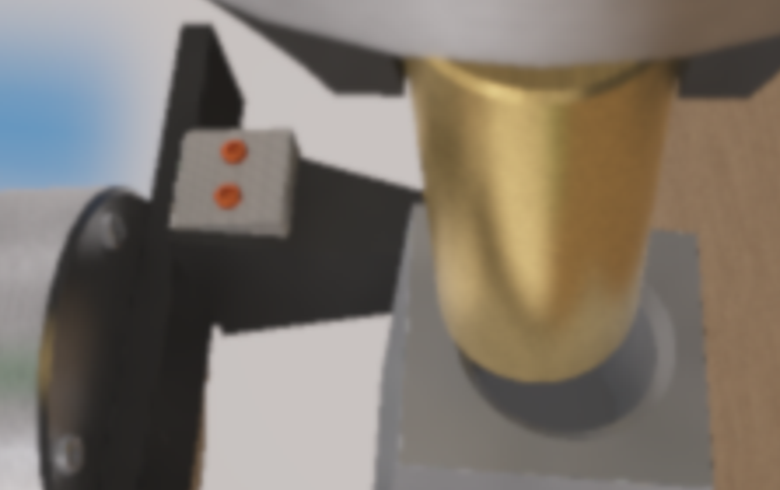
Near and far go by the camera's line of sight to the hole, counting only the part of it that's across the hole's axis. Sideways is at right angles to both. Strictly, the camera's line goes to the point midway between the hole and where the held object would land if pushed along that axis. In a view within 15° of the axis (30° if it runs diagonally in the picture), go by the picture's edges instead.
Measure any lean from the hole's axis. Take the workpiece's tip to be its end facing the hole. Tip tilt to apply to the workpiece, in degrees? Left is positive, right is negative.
+8°
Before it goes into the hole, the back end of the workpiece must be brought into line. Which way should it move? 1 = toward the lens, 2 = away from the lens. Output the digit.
2
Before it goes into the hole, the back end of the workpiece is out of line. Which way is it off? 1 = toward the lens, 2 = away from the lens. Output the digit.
1
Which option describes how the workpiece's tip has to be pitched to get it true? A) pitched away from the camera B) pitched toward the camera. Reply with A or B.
B
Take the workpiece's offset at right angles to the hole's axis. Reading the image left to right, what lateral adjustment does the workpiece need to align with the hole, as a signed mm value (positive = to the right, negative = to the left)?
+6 mm
